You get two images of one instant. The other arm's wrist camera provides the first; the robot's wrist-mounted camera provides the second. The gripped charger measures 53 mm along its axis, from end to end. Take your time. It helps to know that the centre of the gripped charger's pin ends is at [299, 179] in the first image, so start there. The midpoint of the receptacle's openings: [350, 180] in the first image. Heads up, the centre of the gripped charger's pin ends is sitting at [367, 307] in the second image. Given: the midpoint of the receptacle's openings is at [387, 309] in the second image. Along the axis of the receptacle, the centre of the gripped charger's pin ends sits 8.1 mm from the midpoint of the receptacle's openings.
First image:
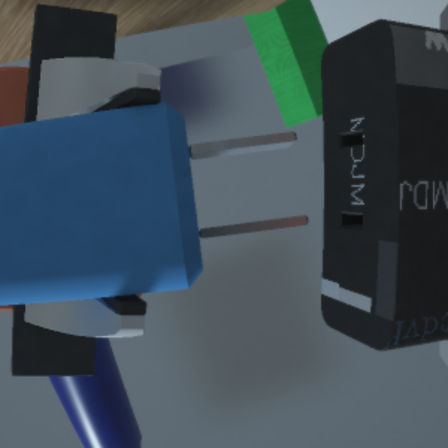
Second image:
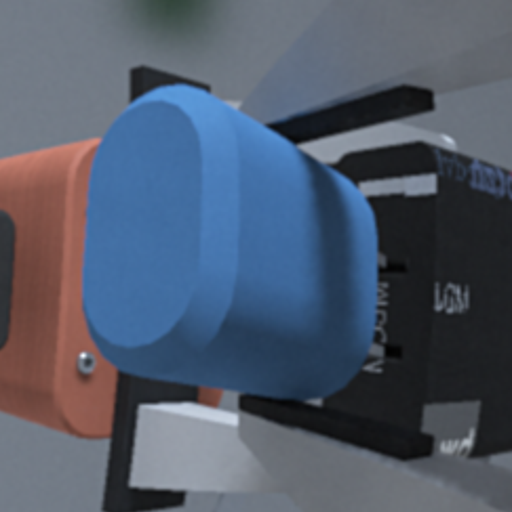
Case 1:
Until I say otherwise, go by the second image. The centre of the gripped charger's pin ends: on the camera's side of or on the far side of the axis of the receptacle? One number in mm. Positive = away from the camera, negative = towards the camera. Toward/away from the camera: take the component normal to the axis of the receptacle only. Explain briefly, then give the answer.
The second image: leading end at [367, 307], receptacle at [387, 309]
The first image: leading end at [299, 179], receptacle at [350, 180]
Let g be the gap along the axis, d the offset away from the second image's camera, and s the offset downward in the second image
s ≈ 0.0 mm
In the second image it looks 3.2 mm out along the axis: 0.61 g + 0.79 d = 3.2
In the first image it looks 8.1 mm out along the axis: 0.85 g - 0.52 d = 8.1
Solving: g = 8.2 mm, d = -2.2 mm
So: -2.2

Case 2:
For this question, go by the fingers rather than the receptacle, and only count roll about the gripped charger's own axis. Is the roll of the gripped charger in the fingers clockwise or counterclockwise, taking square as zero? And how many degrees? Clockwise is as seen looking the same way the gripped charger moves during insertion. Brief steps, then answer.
Across its leading end, its midline runs from [364, 357] to [367, 258]
Square in the fingers, that would run from [361, 357] to [370, 258]
So it's rolled about 4° counterclockwise
So: counterclockwise, 4°

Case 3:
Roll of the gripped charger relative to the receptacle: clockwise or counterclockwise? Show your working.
Across its leading end, its midline runs from [364, 357] to [367, 258]
Matched to the receptacle, that would run from [360, 357] to [372, 258]
So it's rolled about 6° counterclockwise
So: counterclockwise

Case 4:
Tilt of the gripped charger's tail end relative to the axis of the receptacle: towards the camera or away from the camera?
towards

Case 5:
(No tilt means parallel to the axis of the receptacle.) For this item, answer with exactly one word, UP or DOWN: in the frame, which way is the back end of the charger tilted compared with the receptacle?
UP
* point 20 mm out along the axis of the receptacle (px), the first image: [232, 179]
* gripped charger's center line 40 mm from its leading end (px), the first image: [47, 210]
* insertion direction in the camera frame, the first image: [0.99, 0.00, 0.15]
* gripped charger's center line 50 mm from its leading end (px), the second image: [158, 226]
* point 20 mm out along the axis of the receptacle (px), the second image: [302, 302]
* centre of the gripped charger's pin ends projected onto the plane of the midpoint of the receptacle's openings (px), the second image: [398, 310]
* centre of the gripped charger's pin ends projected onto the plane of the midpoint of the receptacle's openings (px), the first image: [343, 179]
